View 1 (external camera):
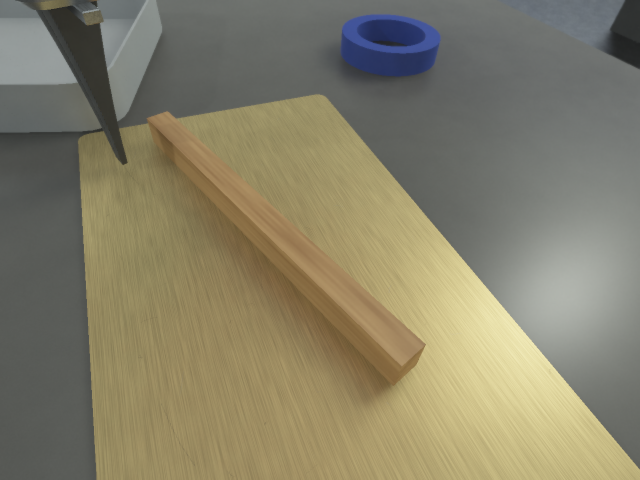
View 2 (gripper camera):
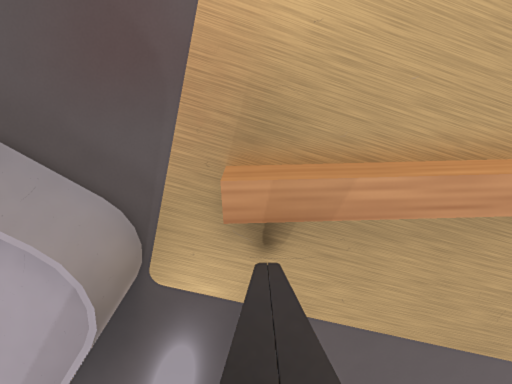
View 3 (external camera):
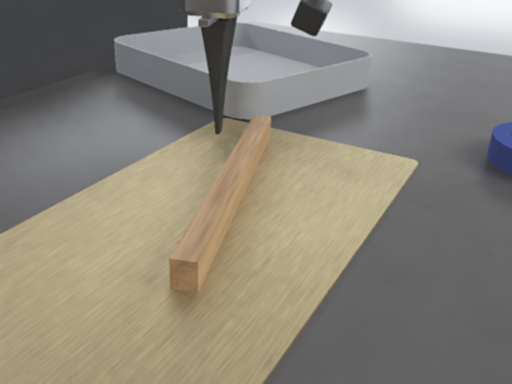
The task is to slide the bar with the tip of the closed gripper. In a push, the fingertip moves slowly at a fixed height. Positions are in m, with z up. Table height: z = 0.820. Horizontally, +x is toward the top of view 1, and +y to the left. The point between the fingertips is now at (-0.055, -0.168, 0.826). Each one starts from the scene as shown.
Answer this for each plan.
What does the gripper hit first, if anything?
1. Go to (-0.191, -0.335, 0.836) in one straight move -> The bar
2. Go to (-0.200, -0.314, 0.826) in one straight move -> Nothing
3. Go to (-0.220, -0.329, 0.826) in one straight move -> Nothing
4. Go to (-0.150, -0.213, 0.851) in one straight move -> Nothing
